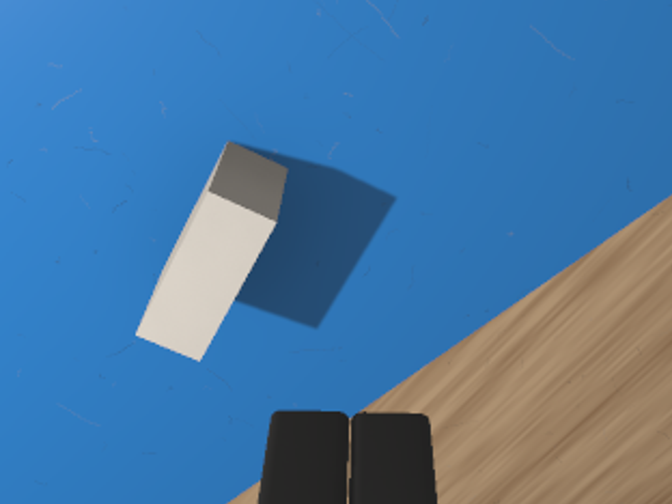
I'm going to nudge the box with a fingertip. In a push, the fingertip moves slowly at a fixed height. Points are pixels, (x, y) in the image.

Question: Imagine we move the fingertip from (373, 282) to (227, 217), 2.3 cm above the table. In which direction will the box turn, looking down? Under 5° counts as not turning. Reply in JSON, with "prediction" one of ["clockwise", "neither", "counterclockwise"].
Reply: {"prediction": "counterclockwise"}

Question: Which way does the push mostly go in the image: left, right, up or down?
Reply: left
